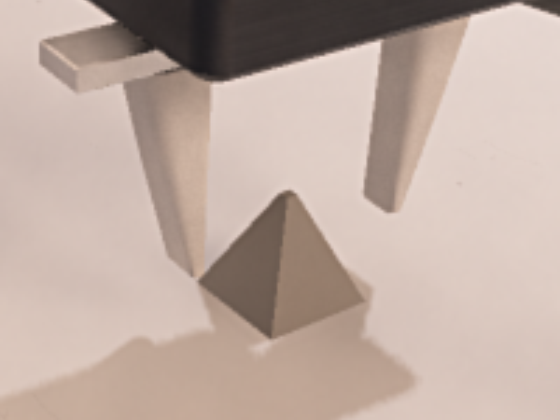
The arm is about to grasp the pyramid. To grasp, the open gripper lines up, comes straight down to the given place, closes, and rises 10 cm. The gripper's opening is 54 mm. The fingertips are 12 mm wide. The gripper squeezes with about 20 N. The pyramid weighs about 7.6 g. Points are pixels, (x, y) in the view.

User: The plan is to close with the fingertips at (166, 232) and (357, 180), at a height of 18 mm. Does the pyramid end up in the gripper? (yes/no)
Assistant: no
